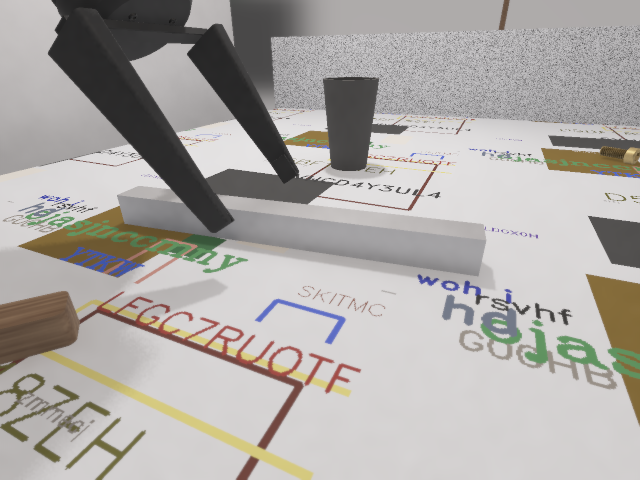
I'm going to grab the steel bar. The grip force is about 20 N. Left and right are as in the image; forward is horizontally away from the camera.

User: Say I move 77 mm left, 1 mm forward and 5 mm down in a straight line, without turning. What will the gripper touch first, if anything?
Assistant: Nothing
